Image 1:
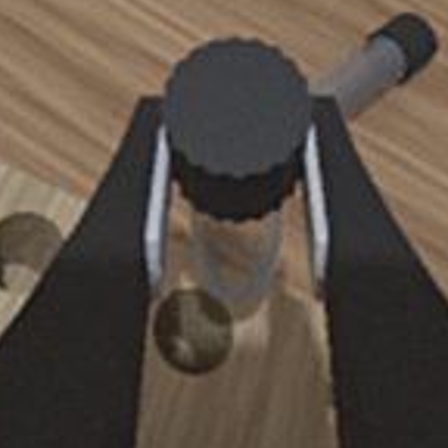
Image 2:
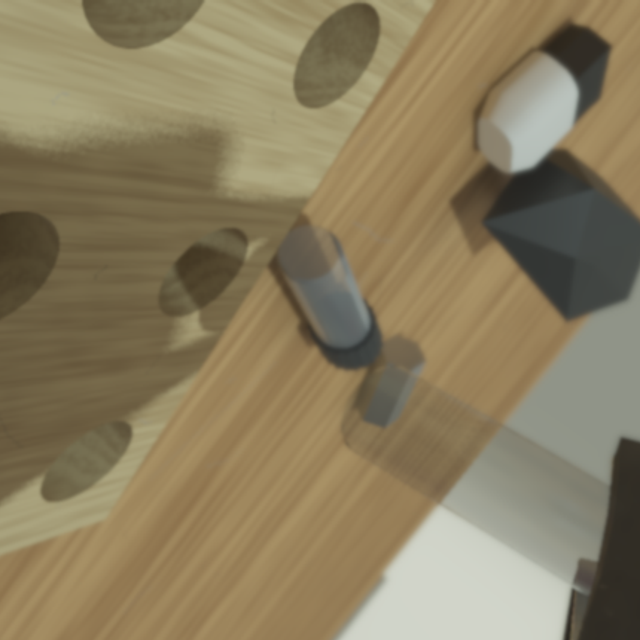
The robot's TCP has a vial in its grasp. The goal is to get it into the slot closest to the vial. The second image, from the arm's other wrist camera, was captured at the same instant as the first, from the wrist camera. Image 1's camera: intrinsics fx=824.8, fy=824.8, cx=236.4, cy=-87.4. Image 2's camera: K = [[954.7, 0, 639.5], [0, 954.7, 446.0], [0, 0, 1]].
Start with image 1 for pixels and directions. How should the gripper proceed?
Tilt the vial's tail end 16.5° right and 6.7° up in the image, pivoting on its tip. Then slide it straight in.
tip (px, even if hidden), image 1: [236, 261]
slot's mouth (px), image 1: [193, 329]
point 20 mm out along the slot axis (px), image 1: [225, 284]
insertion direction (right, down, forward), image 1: [-0.29, 0.69, 0.66]
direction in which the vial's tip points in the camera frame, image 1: [0.00, 0.63, 0.77]
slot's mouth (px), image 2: [204, 273]
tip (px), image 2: [372, 406]
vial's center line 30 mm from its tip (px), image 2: [567, 521]
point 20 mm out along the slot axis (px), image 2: [324, 372]
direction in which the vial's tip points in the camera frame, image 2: [-0.84, -0.46, 0.28]
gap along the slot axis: 27 mm
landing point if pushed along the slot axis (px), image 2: [208, 269]
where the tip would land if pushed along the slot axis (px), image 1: [191, 326]

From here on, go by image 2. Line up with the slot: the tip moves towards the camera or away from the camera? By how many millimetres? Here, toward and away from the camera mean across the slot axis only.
0 mm

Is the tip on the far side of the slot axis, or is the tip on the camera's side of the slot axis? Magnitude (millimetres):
0 mm
